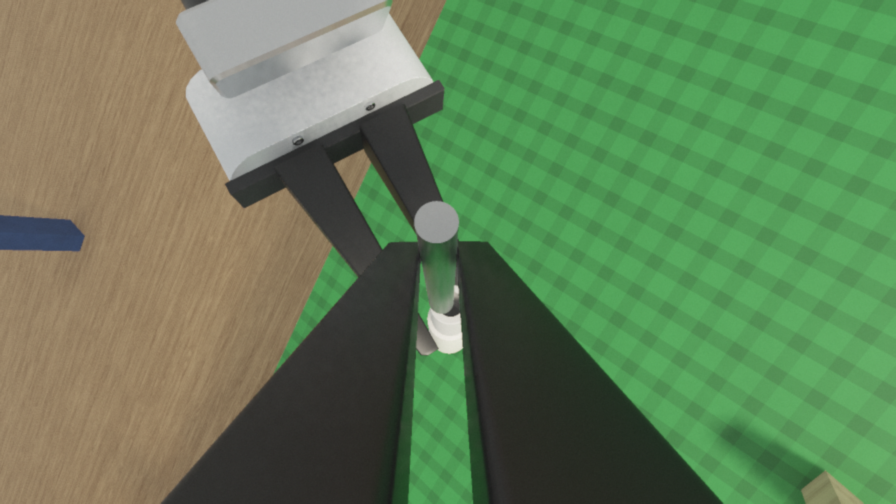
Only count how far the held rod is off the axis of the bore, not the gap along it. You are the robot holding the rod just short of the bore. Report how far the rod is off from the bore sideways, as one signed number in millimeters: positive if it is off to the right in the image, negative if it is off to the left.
-3.2 mm
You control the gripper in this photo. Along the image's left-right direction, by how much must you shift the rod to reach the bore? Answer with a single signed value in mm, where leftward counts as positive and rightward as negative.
-3.2 mm
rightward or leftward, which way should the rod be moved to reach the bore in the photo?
rightward
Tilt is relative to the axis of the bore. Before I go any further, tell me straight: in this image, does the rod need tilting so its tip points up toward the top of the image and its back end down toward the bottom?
No
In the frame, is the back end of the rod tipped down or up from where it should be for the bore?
down
